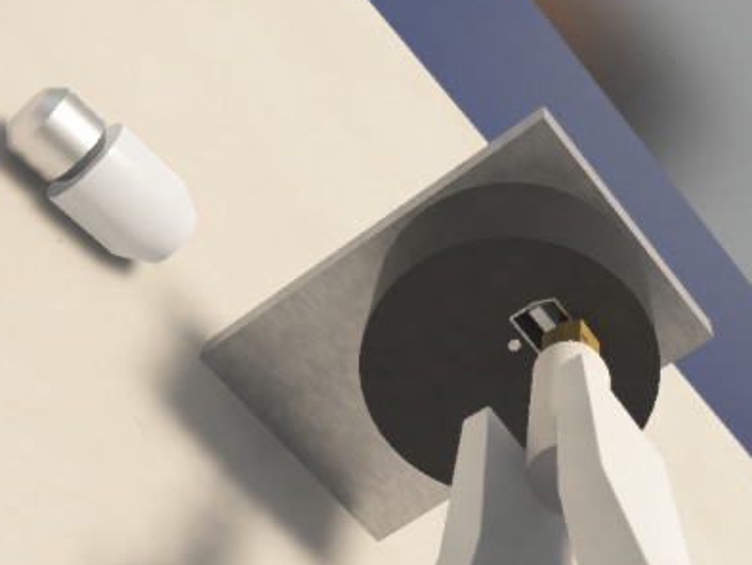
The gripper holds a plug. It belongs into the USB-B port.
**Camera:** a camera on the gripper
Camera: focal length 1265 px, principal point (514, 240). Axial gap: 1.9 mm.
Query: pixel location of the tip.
(572, 340)
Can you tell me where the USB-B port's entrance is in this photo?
(545, 324)
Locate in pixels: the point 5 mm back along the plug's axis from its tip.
(572, 354)
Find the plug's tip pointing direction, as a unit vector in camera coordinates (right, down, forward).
[0.06, -0.40, 0.92]
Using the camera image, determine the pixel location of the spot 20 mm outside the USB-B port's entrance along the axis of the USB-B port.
(545, 384)
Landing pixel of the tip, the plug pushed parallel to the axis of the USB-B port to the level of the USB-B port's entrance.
(572, 335)
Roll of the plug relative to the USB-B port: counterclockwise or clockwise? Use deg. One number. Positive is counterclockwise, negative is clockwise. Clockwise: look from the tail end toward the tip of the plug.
-2
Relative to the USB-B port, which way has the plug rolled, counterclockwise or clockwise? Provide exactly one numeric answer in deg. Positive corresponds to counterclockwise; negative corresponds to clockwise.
-2
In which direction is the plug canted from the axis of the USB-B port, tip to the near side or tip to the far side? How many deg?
2 degrees to the far side
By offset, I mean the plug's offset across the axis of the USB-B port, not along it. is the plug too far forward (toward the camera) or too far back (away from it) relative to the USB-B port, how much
too far back, 2.3 mm
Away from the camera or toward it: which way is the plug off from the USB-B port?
away
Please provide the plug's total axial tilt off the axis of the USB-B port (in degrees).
3
